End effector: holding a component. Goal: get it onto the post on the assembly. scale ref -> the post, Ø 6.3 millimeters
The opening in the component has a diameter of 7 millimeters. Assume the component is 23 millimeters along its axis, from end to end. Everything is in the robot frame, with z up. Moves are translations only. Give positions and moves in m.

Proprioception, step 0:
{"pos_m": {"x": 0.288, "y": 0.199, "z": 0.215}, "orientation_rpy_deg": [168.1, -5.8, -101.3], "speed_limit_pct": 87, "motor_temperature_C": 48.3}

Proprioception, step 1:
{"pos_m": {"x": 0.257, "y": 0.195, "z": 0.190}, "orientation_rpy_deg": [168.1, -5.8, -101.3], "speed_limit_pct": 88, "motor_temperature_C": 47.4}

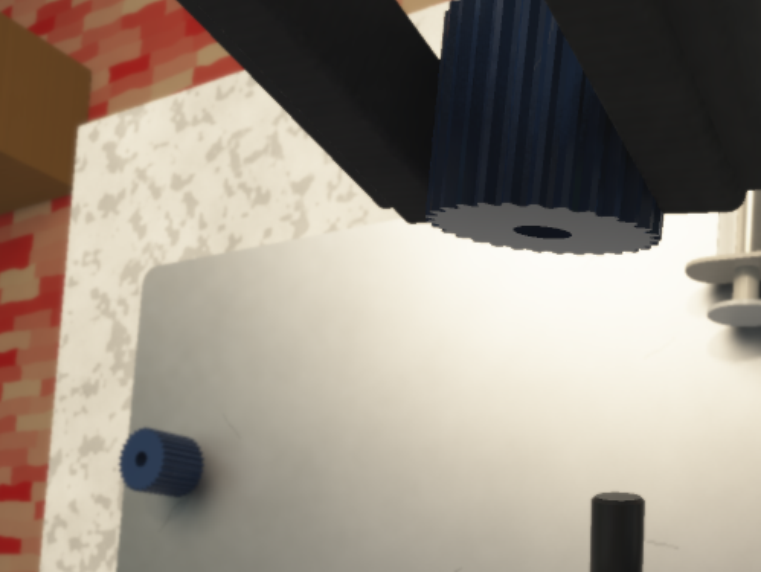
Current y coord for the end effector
0.195
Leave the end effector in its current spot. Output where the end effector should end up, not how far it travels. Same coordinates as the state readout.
{"x": 0.257, "y": 0.195, "z": 0.190}
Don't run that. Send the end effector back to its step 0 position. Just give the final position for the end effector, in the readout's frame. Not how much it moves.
{"x": 0.288, "y": 0.199, "z": 0.215}
